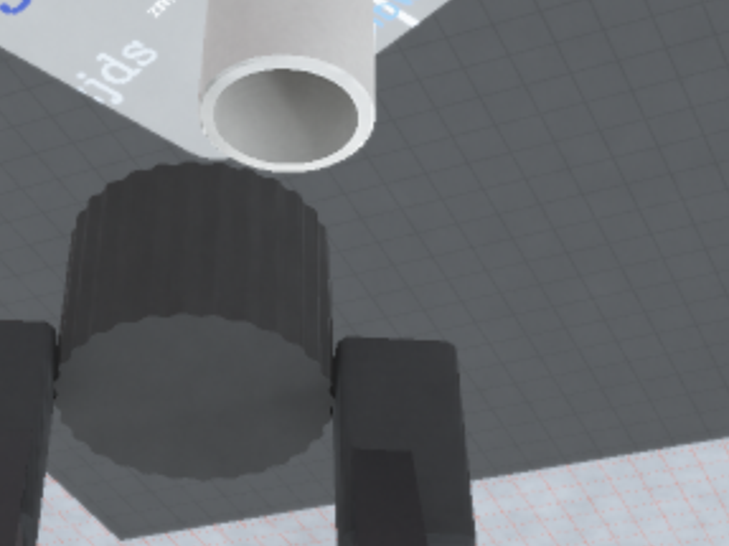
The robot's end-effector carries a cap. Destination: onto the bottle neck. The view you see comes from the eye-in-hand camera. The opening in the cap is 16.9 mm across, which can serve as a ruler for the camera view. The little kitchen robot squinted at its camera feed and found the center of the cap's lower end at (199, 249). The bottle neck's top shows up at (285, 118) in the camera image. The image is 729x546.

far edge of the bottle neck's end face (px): (280, 173)
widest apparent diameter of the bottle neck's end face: 177 px
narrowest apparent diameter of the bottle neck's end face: 116 px
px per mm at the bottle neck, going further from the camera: 7.2
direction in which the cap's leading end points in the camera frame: [0.05, -0.66, 0.75]
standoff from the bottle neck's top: 12.6 mm
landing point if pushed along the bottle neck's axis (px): (209, 140)

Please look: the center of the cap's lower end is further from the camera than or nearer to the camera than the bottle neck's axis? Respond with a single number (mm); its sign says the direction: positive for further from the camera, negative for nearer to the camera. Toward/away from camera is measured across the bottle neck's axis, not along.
3.9

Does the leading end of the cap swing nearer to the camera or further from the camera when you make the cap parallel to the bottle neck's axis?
nearer

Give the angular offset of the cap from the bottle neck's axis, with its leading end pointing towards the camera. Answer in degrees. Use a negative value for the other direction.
-4

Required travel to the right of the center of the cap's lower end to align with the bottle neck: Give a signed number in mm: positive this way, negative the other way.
6.9

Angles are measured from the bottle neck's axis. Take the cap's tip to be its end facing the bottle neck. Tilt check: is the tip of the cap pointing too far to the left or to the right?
left

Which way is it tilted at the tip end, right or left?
left
